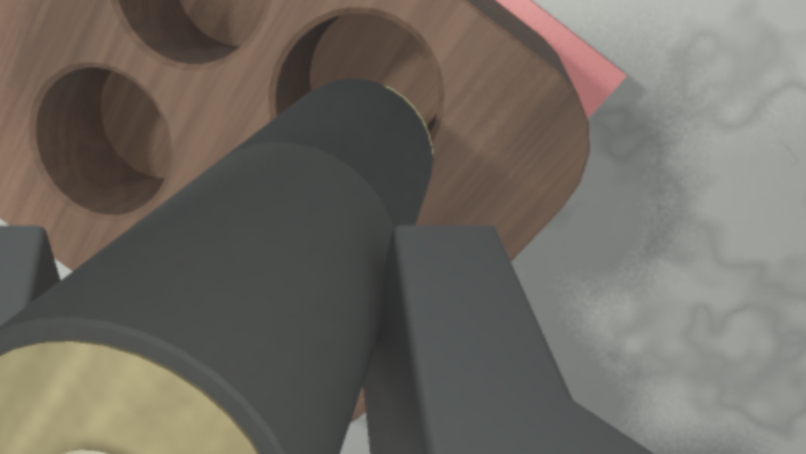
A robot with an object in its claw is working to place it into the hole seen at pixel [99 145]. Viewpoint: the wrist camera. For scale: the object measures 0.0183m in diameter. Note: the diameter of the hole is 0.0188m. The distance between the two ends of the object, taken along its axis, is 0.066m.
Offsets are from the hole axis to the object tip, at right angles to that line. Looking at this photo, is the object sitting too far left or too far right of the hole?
It's sitting too far right.
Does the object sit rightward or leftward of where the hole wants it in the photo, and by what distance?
Rightward, 33.1 mm
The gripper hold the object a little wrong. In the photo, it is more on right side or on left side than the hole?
Right side
